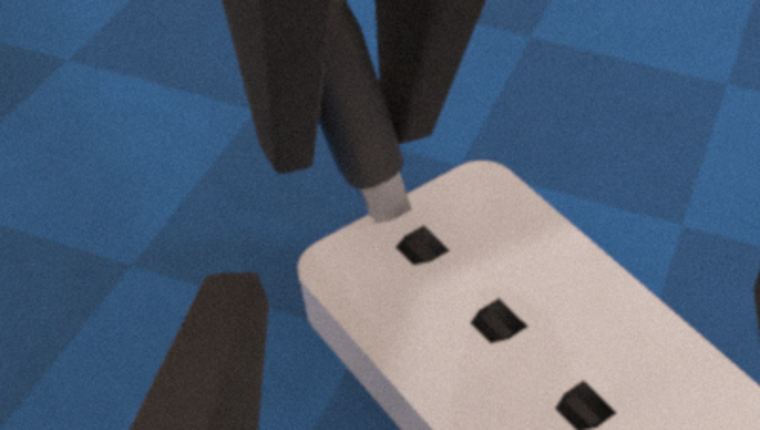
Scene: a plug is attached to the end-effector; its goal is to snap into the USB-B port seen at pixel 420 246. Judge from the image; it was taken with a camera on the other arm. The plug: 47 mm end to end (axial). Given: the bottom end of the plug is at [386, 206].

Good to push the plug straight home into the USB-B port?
Not yet. Tilt the plug's tail end 10° to the right and 3° further from the camera, pivoting on its tip. Twist it 9° anticlockwise, as seen from its tail end. Move the plug 6 mm to the right and 6 mm nearer to the camera. Then guide it straight in.
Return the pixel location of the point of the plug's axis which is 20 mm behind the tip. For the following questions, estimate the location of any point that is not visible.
[358, 131]
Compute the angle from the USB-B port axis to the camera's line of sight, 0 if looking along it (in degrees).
42°
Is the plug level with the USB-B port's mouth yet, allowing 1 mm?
no
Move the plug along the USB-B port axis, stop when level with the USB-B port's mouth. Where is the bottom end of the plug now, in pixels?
[388, 226]
